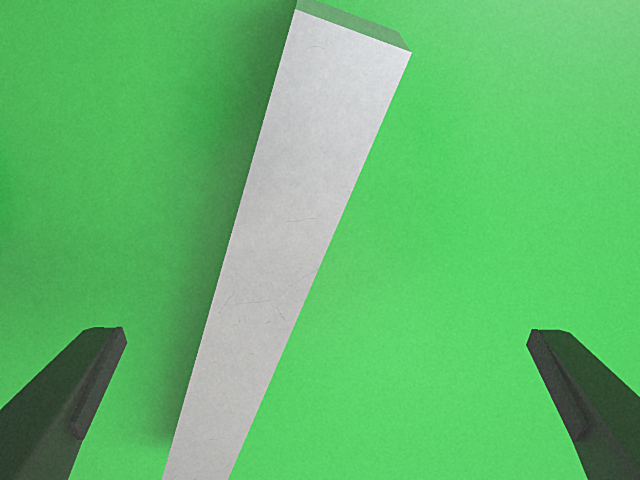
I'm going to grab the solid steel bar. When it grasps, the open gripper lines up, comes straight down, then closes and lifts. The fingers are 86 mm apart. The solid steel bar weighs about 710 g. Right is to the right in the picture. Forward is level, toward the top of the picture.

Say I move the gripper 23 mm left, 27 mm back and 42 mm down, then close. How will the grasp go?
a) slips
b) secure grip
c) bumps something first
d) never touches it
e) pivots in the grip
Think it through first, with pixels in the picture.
Open fingertips: [117, 298] and [385, 299]
Their height above the table: 6 mm
Way in: clear.
The fingers overlap it by 15 mm from their tips.
Width at the pads: 26 mm
Once gripped, the pads press on it about 20° from head-on.
Weight: about 710 g
Center of mass: [250, 312], 2 mm horizontally from the middle of where it's gripped
The pads can hold that.
Answer: b
